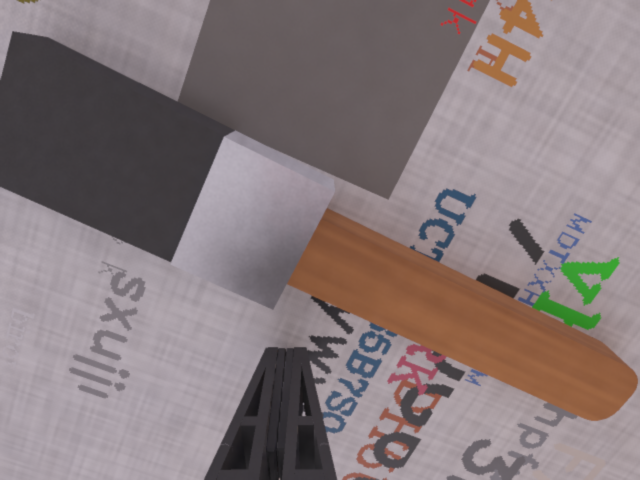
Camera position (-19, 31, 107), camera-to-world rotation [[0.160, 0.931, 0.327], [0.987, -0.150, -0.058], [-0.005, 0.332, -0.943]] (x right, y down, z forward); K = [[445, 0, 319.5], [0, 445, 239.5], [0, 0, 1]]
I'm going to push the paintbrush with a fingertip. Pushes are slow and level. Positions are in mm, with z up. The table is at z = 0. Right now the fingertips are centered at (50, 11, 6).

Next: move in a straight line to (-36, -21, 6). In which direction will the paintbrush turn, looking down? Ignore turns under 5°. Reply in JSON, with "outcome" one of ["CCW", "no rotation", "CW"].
{"outcome": "CW"}
